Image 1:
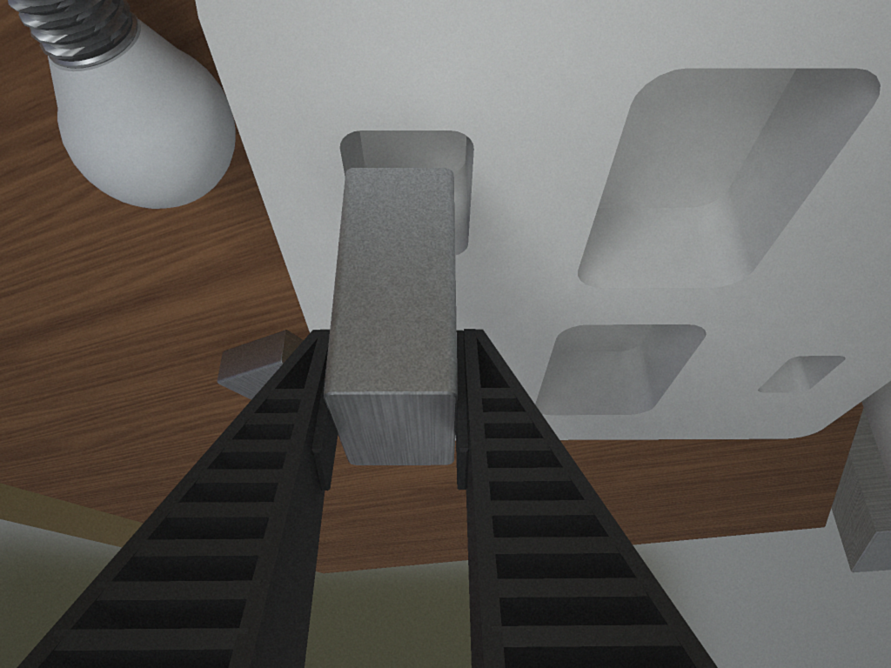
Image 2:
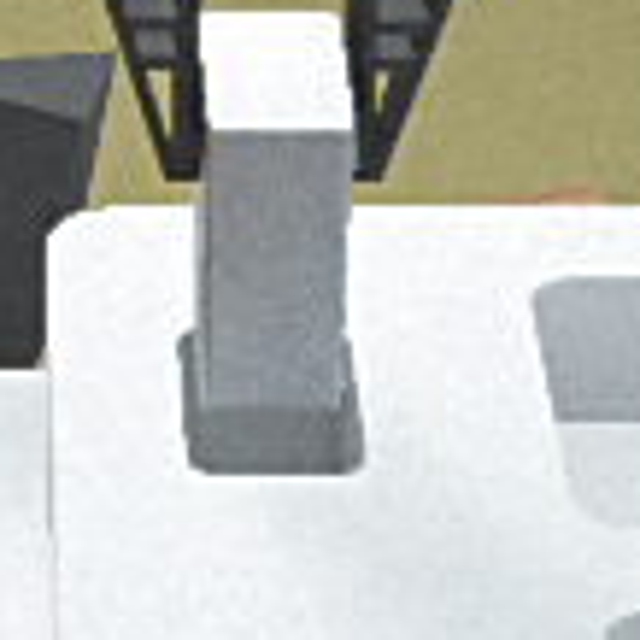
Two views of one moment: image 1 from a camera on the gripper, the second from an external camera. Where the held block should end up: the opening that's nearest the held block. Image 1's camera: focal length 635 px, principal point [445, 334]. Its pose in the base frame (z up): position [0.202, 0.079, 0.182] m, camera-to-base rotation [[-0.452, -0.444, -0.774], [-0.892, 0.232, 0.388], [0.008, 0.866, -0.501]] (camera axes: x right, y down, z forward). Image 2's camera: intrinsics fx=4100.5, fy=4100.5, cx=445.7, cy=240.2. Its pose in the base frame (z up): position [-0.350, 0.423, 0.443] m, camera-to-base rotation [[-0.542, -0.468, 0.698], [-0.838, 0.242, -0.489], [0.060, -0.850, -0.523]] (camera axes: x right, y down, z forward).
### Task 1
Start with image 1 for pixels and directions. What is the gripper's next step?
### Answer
It's lined up and straight, so guide it straight in.
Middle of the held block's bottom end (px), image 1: [403, 225]
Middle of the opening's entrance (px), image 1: [410, 201]
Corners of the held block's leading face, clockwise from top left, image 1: [344, 166], [454, 166], [451, 272], [363, 272]
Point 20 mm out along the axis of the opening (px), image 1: [408, 271]
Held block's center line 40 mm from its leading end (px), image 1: [398, 387]
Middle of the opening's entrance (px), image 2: [270, 398]
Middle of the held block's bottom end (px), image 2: [263, 346]
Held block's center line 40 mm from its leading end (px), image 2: [273, 126]
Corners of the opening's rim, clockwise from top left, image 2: [174, 326], [349, 325], [370, 475], [186, 476]
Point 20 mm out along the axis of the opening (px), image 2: [275, 291]
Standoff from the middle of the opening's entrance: 8.7 mm
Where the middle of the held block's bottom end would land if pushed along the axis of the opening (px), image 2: [261, 392]
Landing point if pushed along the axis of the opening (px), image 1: [404, 195]
